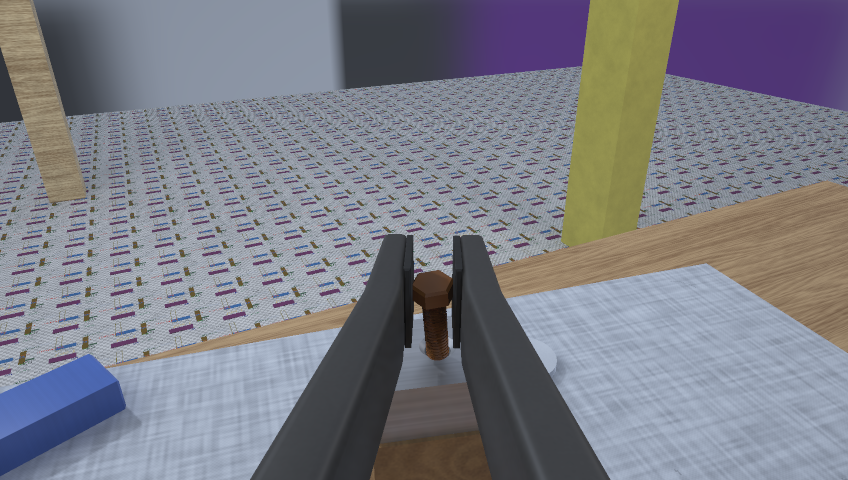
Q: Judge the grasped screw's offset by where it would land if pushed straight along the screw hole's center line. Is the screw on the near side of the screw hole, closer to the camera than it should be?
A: Yes
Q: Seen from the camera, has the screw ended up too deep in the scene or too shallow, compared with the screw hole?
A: Too shallow
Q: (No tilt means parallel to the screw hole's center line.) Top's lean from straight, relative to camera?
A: 7° toward the camera.
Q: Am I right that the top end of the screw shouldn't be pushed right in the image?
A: No
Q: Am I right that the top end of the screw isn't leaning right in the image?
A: Yes
